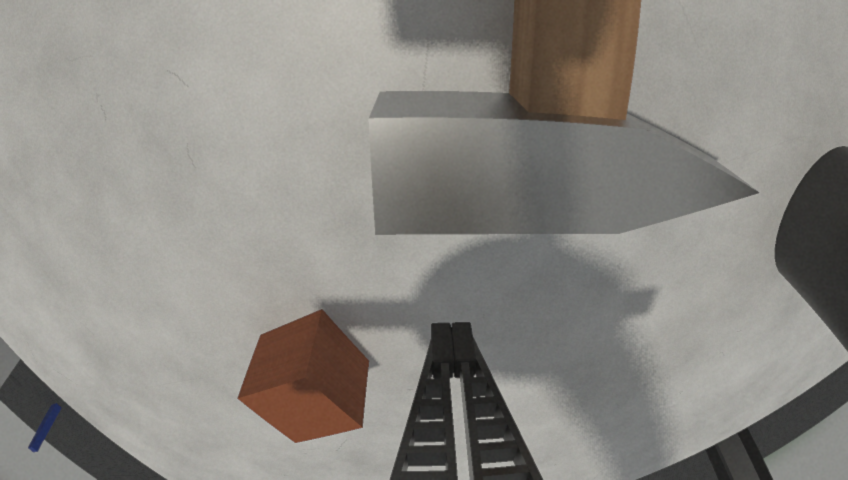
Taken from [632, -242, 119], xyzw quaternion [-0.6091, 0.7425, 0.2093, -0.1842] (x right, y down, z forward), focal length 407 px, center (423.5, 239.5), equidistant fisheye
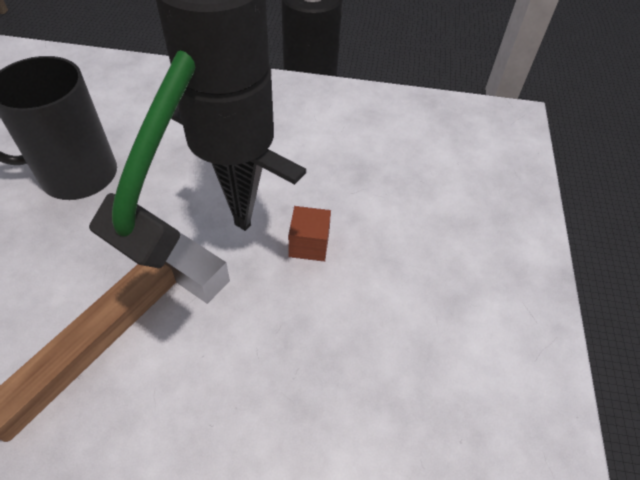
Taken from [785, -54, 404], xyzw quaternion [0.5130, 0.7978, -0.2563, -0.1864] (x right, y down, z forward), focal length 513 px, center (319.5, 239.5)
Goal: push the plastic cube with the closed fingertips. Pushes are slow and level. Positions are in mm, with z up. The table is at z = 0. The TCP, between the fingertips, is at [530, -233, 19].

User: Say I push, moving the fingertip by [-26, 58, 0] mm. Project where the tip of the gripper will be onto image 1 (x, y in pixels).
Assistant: [322, 391]

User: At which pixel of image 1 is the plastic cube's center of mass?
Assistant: [307, 379]

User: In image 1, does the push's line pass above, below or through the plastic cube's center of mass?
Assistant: Below it

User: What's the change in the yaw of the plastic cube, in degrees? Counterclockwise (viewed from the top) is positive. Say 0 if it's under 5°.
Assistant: -31
